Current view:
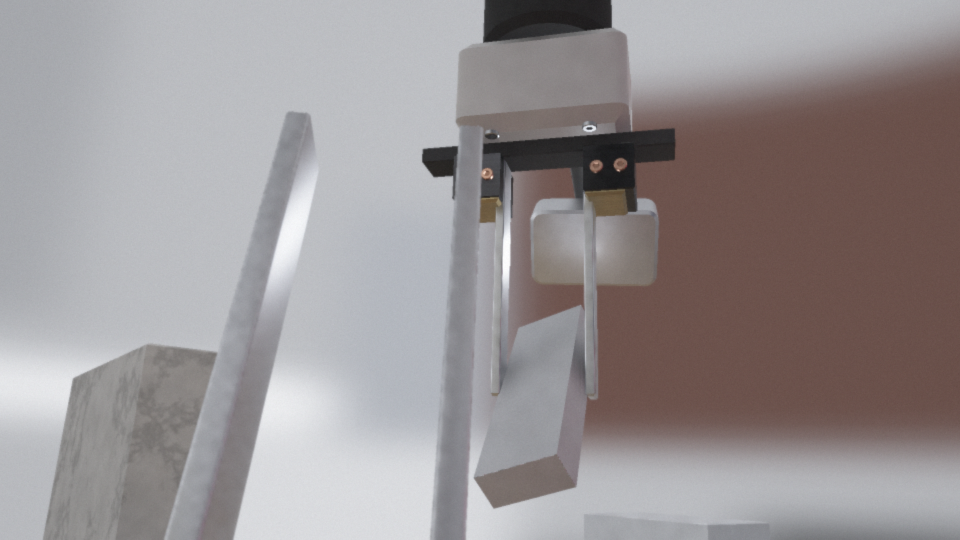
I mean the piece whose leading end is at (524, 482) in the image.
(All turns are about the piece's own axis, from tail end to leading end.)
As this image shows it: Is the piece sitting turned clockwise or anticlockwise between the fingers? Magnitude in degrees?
21° anticlockwise
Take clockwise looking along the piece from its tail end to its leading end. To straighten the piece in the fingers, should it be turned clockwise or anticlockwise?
anticlockwise
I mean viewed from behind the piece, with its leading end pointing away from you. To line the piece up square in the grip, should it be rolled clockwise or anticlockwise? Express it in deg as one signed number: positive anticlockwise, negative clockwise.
21
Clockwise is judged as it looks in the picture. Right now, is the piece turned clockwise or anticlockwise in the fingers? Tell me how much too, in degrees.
21° anticlockwise
